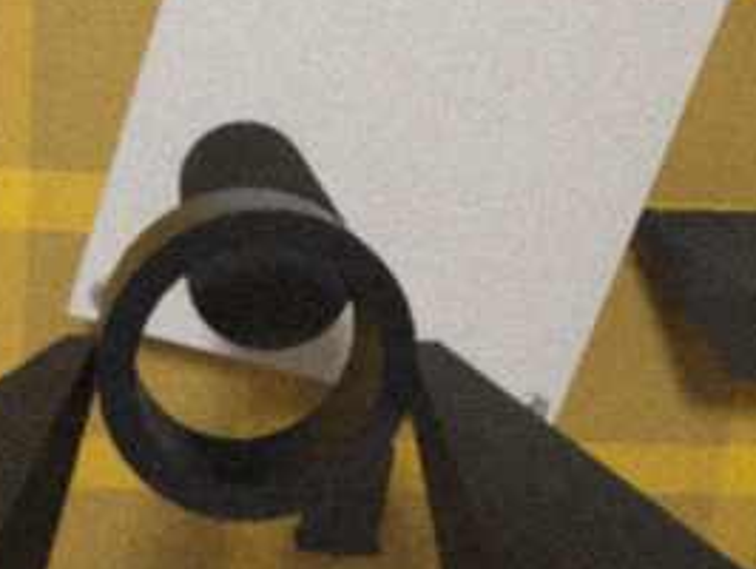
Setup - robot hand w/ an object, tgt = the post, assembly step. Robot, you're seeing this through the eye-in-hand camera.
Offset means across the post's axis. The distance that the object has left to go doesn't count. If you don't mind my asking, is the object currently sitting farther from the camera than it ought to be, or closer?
closer
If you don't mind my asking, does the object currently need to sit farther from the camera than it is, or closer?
farther
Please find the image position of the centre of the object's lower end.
(244, 331)
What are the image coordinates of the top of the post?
(272, 270)
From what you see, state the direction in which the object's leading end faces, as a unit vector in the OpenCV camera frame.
[-0.18, -0.15, 0.97]
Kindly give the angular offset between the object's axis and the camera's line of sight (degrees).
20°
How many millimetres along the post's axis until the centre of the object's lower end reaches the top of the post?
23 mm
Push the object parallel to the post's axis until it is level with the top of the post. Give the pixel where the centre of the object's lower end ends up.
(229, 262)
